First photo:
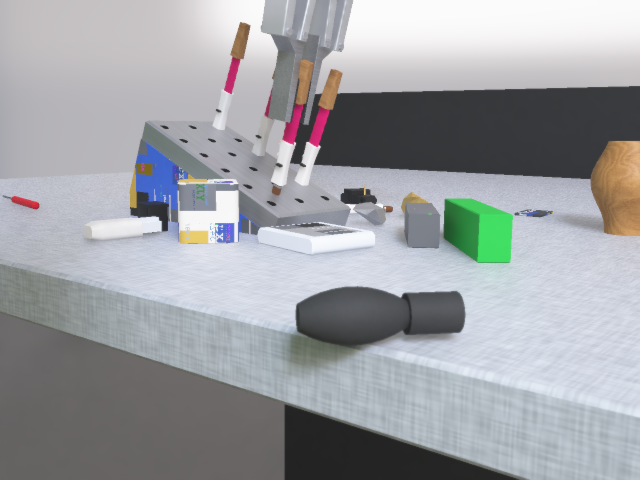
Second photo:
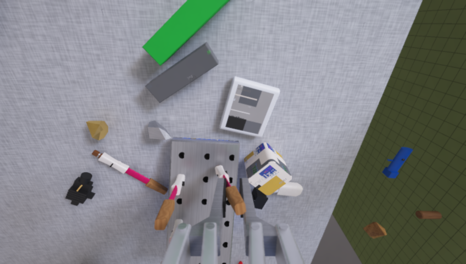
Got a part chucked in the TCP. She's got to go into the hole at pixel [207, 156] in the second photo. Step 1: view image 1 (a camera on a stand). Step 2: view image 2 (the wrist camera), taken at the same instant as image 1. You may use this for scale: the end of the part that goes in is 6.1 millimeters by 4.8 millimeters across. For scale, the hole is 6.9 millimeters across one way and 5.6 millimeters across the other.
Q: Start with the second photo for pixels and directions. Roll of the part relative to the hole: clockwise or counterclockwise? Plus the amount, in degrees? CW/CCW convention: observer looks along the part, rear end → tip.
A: Hard to tell from this view: somewhere between 2 degrees clockwise and 38 degrees counterclockwise. I'd look again from closer, or from another side.
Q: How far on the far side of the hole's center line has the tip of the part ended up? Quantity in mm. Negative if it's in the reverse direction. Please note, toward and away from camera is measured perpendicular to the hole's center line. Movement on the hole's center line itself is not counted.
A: 12.4
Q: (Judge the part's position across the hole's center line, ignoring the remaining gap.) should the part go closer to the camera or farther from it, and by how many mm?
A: closer to the camera, 12.4 mm
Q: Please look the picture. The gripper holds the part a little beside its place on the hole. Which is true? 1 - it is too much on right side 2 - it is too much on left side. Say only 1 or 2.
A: 1
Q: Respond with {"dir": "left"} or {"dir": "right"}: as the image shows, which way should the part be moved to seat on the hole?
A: {"dir": "left"}
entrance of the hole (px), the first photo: (299, 200)
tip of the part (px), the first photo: (275, 193)
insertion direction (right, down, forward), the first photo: [-0.30, 0.87, 0.40]
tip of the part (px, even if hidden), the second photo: (218, 167)
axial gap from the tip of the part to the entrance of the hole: 0.3 mm
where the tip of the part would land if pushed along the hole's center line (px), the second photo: (218, 167)
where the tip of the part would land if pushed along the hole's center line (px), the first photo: (275, 194)
